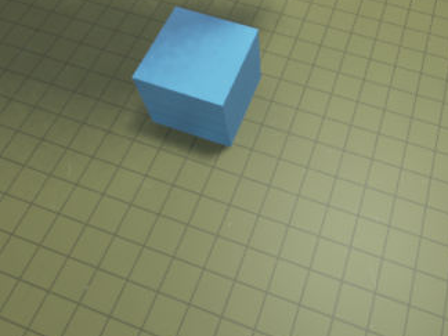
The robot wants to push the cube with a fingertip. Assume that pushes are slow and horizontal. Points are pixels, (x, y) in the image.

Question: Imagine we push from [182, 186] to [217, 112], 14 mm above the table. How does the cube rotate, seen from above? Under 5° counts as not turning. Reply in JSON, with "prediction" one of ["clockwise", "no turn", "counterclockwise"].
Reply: {"prediction": "counterclockwise"}
